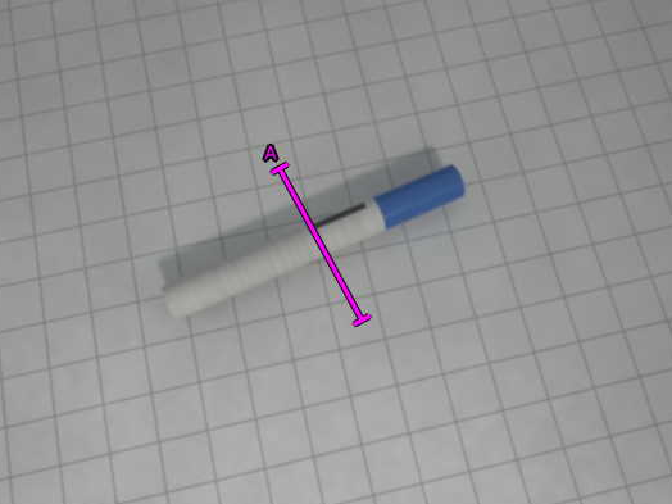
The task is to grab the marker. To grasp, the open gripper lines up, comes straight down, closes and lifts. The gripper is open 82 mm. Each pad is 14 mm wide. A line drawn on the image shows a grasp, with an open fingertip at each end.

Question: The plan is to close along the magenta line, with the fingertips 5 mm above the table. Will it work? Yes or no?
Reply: Yes
